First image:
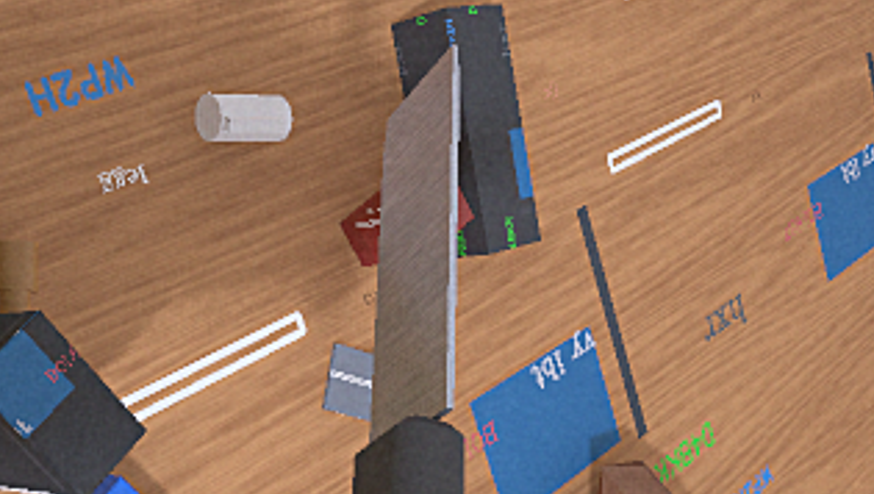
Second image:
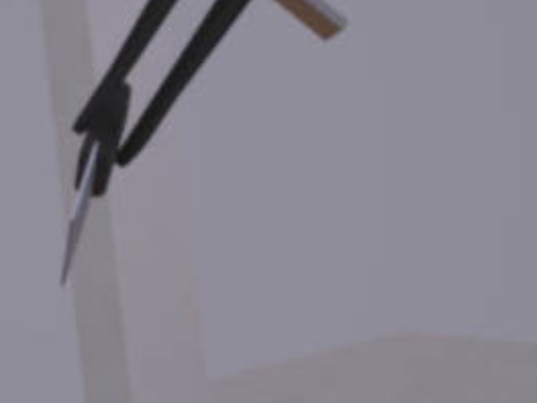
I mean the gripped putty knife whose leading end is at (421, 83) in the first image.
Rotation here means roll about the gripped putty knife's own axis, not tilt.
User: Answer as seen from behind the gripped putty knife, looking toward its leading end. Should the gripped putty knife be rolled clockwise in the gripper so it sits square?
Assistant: No
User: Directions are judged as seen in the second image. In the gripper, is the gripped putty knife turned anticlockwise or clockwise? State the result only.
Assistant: Anticlockwise
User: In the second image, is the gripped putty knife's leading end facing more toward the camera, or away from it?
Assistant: Toward
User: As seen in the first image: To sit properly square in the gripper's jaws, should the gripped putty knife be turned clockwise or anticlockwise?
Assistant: Anticlockwise
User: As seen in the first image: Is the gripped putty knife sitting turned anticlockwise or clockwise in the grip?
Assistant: Clockwise
